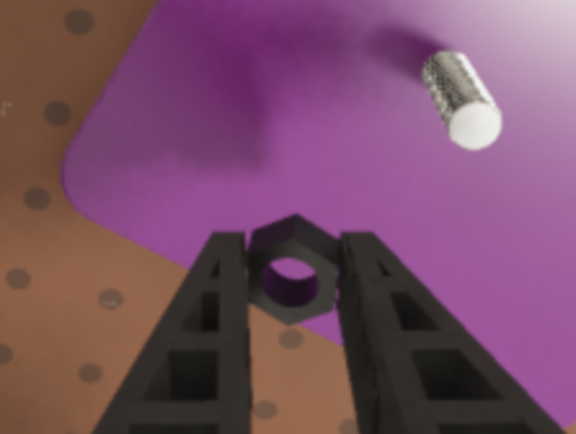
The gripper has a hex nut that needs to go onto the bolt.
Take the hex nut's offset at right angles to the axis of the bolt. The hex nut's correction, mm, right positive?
30.8 mm

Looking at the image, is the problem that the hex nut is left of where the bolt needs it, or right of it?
It's left of it.

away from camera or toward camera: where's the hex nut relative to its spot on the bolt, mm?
away from camera, 8.7 mm

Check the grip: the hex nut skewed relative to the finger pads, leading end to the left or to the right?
Right

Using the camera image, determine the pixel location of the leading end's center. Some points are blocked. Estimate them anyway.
(294, 255)

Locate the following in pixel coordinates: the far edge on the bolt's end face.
(481, 148)

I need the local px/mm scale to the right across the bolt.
6.9

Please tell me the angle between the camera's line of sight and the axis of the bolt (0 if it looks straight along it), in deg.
30.8°

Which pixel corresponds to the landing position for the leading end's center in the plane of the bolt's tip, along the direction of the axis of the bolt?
(292, 232)

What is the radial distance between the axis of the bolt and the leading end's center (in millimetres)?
32.0 mm
